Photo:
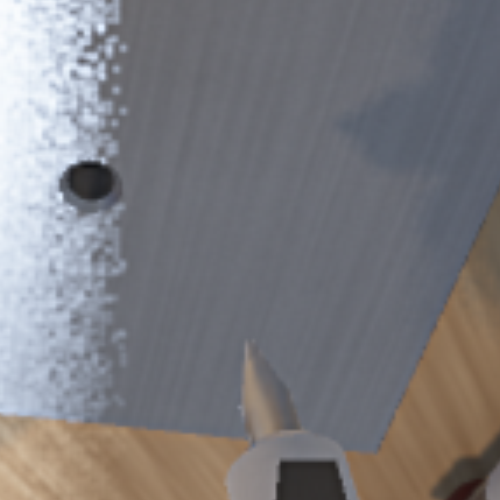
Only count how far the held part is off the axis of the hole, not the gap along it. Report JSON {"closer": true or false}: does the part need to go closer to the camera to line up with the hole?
{"closer": false}

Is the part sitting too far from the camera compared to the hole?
No

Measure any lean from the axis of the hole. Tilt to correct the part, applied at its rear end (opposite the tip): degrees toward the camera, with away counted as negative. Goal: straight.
7°

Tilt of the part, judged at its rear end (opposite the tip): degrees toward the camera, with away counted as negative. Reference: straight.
-7°

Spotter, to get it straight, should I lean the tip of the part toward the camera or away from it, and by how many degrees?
Away from the camera, 7°

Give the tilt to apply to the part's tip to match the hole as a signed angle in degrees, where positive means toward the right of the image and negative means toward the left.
+8°

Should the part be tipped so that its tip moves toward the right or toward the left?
Its tip should move toward the right.

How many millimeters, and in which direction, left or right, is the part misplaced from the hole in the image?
15.2 mm, right

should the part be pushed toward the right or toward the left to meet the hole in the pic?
toward the left

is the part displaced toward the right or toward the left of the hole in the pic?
toward the right
